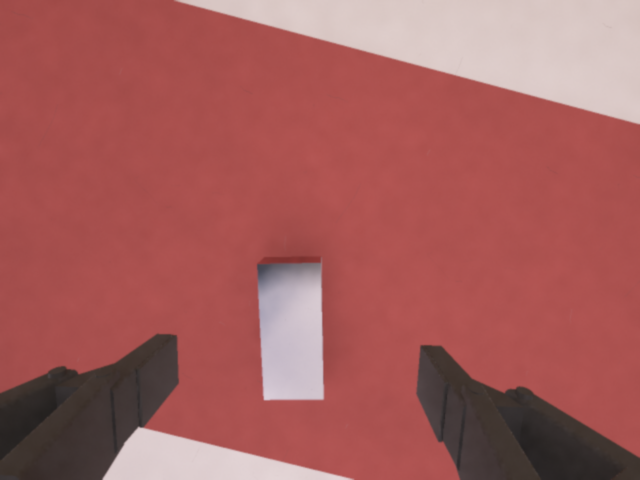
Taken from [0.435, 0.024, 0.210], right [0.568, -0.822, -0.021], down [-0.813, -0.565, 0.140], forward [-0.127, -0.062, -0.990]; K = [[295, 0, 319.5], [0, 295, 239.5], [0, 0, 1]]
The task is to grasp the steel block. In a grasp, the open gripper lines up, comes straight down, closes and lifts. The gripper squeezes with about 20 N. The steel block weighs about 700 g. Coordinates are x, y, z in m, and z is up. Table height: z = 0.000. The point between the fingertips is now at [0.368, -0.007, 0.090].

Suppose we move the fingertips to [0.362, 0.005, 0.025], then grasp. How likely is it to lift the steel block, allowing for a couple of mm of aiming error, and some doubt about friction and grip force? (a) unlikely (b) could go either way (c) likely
a

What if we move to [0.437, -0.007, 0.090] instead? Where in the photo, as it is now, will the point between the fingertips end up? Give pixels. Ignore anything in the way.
[391, 236]

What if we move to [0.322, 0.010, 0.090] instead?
[209, 422]
